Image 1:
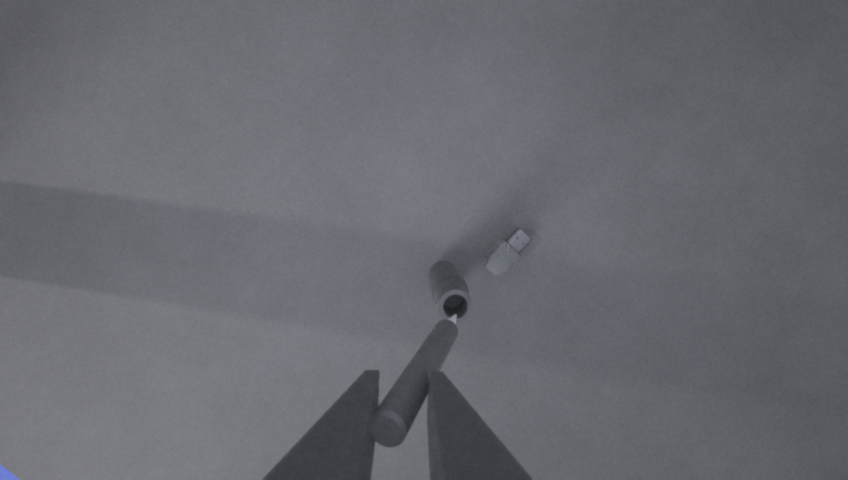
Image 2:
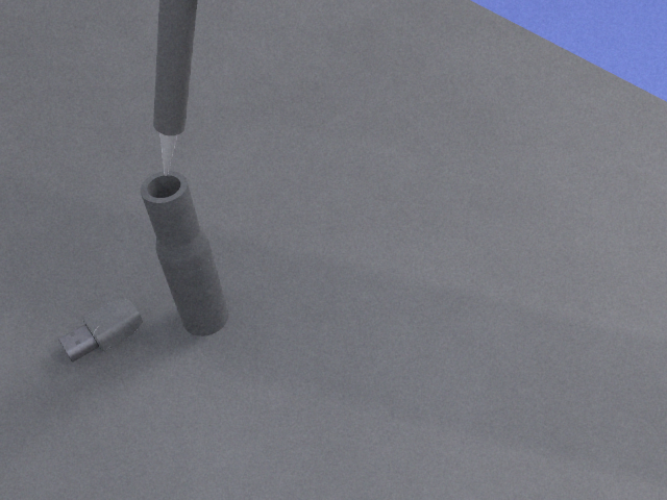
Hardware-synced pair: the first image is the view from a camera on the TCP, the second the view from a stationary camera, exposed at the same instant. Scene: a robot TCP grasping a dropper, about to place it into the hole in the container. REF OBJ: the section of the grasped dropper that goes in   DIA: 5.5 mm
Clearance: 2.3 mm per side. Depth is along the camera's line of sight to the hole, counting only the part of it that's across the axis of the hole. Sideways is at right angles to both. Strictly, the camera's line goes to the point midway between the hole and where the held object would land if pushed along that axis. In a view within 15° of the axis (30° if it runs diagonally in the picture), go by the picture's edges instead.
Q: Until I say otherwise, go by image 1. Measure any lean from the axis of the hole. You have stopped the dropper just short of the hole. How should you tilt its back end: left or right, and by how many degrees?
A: Right, 16°

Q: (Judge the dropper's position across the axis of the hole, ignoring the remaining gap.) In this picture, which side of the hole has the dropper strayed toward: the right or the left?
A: It has strayed toward the left.

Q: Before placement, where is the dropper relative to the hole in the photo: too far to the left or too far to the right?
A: It's too far to the left.

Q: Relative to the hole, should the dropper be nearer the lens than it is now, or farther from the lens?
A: Nearer

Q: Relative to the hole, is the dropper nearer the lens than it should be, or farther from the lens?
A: Farther

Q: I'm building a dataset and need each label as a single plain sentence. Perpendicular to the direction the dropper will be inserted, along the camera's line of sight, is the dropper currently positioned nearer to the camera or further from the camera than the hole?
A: It is positioned further from the camera.
